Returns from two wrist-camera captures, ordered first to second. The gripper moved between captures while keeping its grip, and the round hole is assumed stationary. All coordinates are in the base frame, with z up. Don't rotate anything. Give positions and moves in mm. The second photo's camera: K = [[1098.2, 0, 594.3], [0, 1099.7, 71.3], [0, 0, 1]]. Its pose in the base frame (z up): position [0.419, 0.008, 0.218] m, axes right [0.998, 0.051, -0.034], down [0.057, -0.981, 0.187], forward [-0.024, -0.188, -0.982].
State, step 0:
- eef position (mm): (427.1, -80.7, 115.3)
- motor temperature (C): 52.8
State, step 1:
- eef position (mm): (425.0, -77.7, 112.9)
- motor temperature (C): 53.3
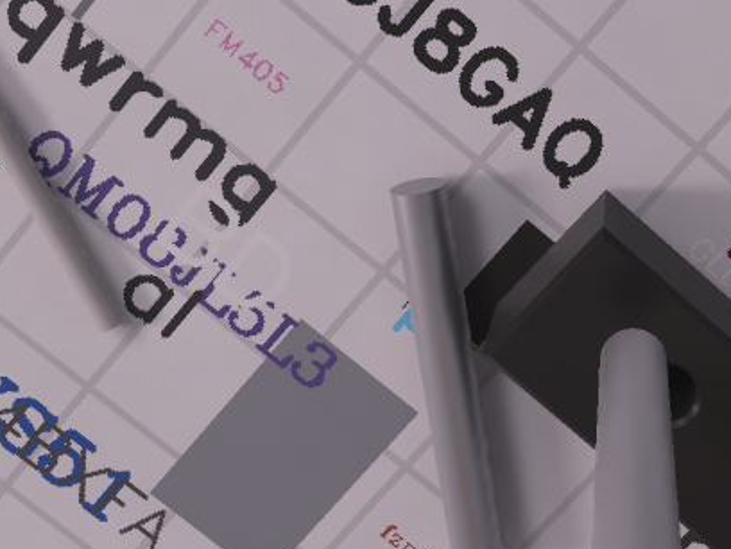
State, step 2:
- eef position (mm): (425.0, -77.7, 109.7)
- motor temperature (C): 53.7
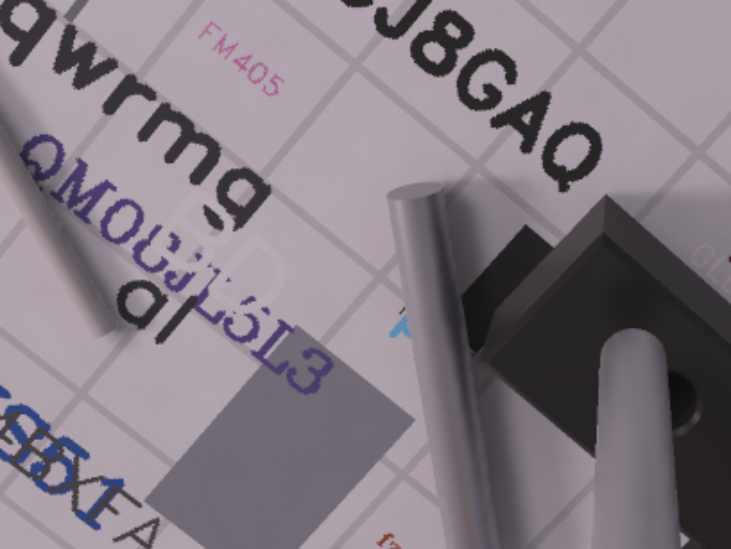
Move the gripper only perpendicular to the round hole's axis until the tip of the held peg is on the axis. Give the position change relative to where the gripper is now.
(7.0, -14.7, 0.0)
